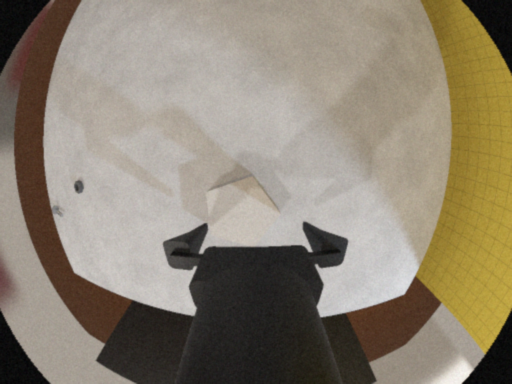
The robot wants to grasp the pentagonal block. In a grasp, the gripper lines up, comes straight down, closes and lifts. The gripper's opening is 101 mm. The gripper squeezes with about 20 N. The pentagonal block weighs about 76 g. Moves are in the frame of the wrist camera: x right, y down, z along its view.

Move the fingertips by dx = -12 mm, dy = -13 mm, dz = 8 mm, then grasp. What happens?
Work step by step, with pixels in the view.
Open fingertips: [198, 213] and [290, 212]
Their height above the table: 13 mm
Way in: clear.
The fingers overlap it by 7 mm from their tips.
Width at the pads: 76 mm
Once gripped, the pads press on it head-on.
Weight: about 76 g
Center of mass: [240, 211], 4 mm horizontally from the middle of where it's gripped
The pads can hold that.
Answer: It's held firmly, and lifts cleanly.

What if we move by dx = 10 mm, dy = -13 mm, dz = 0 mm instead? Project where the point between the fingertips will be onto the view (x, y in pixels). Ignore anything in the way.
[265, 214]

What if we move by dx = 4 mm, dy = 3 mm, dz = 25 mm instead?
[258, 225]

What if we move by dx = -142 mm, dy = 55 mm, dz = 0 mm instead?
[144, 263]
